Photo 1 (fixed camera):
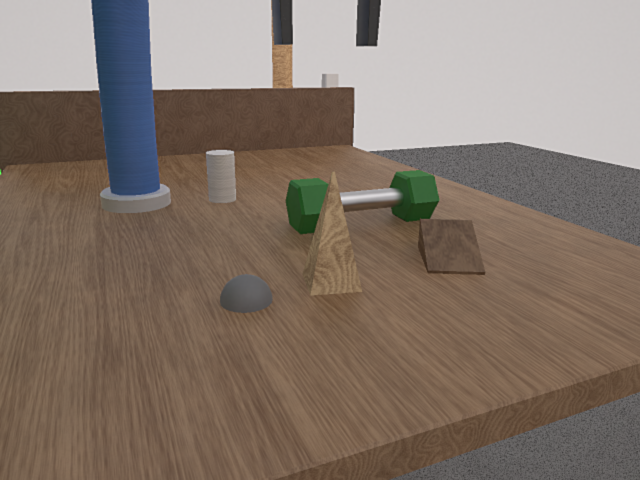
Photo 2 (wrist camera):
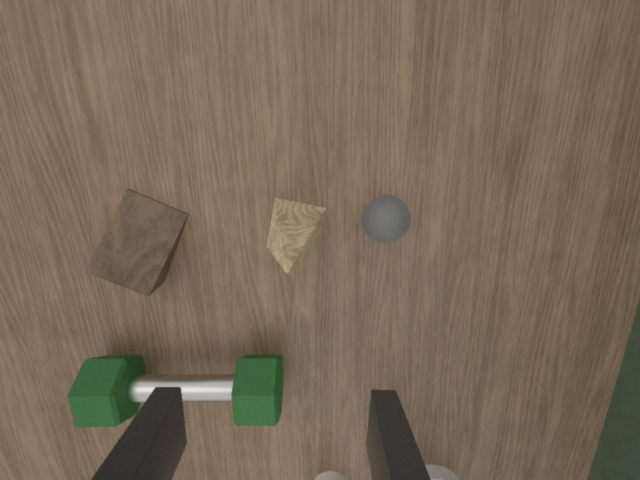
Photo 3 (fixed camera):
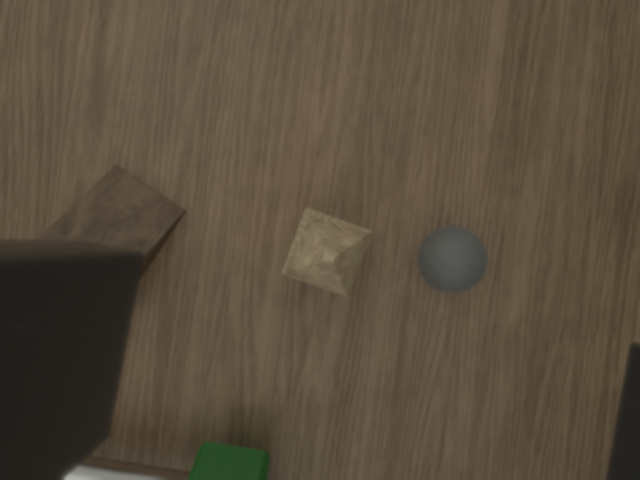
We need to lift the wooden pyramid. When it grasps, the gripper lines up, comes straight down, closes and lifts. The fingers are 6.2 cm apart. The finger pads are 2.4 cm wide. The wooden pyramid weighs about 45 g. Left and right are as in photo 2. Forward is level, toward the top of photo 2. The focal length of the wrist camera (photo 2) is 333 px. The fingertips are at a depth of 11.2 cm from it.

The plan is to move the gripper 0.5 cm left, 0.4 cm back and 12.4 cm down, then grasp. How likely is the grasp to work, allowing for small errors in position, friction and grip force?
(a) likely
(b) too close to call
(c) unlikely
b

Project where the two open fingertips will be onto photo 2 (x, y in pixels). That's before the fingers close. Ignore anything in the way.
(244, 277) and (333, 279)

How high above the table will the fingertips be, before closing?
7.7 cm
